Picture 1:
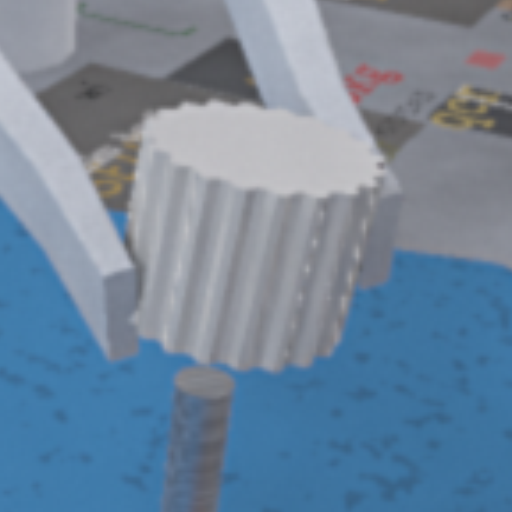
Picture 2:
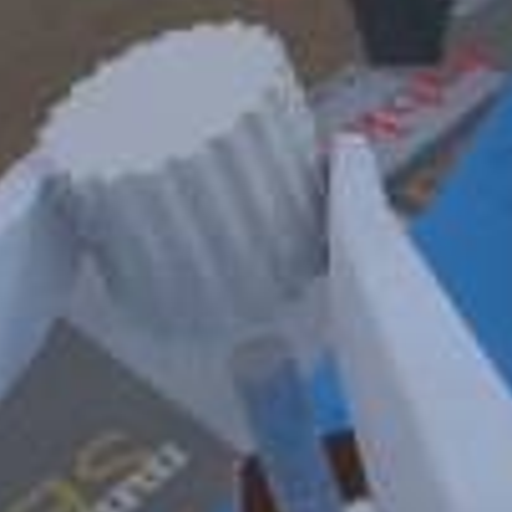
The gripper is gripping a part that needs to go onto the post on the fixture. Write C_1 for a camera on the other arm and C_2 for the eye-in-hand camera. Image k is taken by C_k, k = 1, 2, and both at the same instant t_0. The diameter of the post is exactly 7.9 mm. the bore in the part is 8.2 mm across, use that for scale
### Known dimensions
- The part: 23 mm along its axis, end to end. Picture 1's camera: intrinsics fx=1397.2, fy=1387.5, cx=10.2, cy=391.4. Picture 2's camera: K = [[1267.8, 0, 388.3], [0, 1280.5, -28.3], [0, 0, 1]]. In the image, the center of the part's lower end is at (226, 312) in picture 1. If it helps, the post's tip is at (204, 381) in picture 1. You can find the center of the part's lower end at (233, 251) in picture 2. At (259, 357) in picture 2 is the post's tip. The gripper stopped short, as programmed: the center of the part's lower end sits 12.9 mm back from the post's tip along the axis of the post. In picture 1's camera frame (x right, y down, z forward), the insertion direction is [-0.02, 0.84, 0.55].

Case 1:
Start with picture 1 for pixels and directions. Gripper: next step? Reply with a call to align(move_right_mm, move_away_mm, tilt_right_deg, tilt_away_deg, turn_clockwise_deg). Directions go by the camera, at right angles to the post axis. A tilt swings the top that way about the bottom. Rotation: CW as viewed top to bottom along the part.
align(-1.8, 3.6, -5, -2, 0)
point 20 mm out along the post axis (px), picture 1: (220, 248)
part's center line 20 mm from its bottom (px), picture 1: (259, 165)
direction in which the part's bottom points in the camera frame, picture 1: [-0.11, 0.84, 0.53]
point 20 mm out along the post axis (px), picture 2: (214, 225)
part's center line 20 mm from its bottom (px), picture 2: (169, 114)
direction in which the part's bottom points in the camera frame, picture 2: [0.30, 0.84, 0.44]
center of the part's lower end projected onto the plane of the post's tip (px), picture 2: (261, 333)
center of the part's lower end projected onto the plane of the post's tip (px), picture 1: (216, 397)

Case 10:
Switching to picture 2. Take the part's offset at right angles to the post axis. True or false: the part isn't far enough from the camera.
False

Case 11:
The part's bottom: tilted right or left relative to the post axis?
right

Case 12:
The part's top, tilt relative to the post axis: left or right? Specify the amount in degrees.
left, 5 deg
